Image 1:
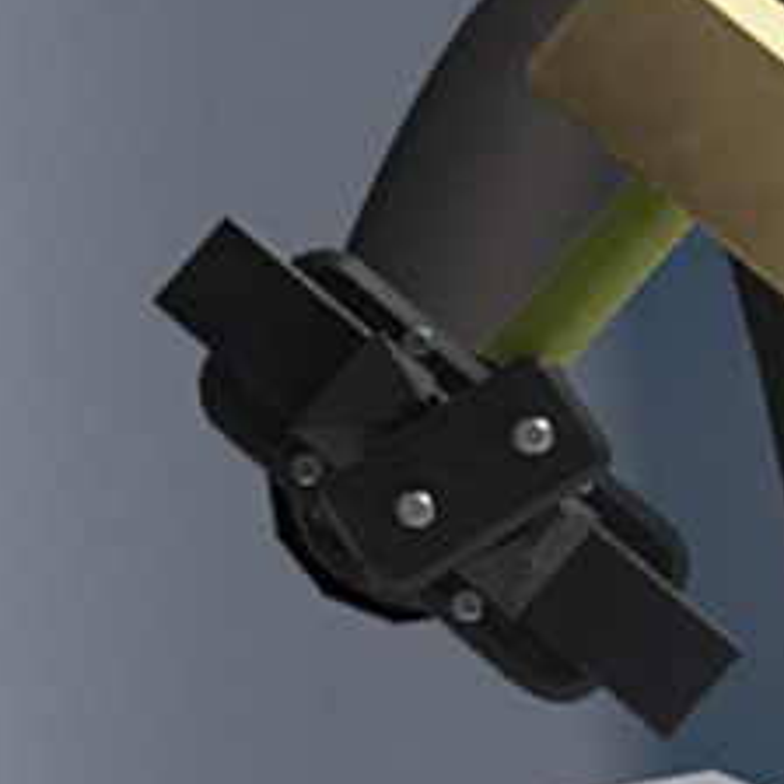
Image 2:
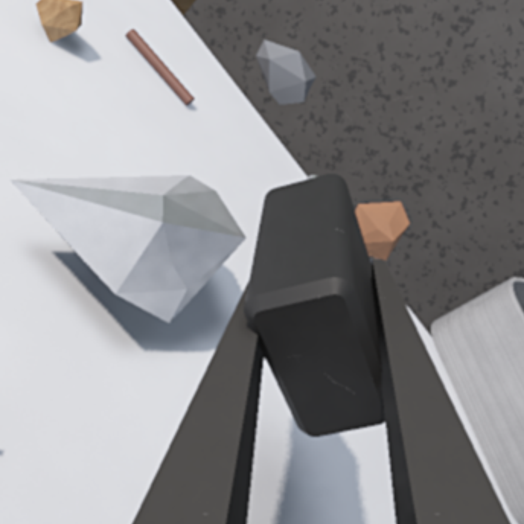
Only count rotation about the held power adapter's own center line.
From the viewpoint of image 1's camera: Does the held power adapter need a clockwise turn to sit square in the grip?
no
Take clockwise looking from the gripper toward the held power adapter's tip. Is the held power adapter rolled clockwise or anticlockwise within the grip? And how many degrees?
16° anticlockwise
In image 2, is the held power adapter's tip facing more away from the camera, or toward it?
away
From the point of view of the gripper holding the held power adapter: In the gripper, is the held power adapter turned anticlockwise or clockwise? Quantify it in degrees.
16° anticlockwise
